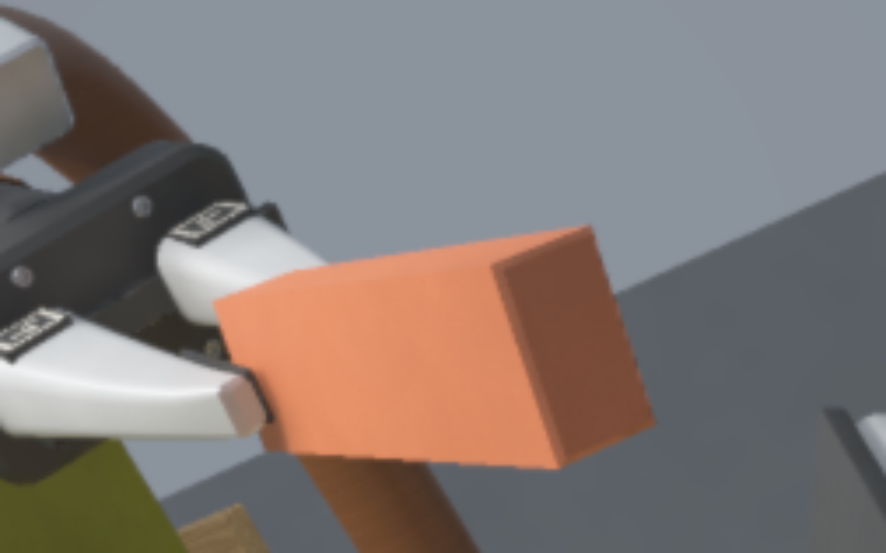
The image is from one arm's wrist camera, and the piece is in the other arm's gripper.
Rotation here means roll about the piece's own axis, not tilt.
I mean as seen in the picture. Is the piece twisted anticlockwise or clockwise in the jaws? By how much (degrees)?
Clockwise, 11°

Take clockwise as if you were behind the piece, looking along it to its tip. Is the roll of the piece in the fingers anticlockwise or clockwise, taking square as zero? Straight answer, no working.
Anticlockwise

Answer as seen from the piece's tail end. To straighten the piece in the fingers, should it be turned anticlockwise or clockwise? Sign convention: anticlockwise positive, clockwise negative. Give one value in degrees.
-11

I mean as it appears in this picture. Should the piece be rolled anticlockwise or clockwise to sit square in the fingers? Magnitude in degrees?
Anticlockwise, 11°
